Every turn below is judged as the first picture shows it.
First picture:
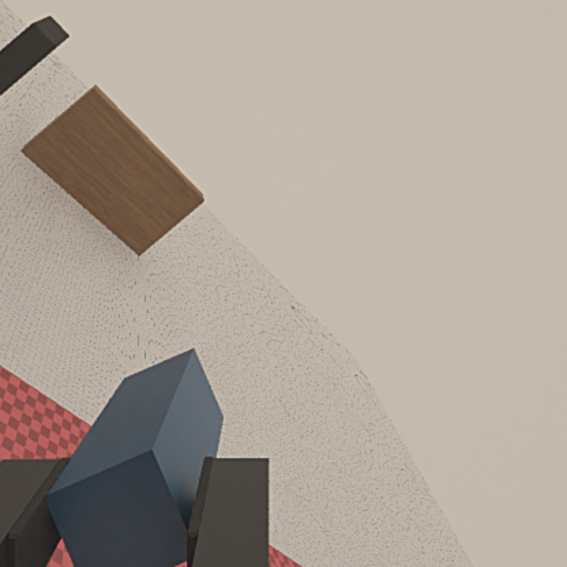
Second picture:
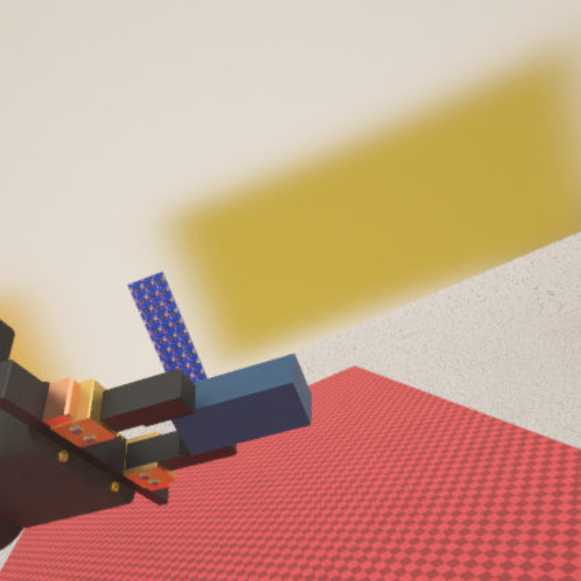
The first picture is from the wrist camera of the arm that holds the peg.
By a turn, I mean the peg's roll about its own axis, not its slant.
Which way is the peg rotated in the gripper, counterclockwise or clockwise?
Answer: Counterclockwise

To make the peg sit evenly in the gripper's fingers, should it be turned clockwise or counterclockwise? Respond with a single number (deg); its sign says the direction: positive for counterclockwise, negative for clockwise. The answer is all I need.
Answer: -23
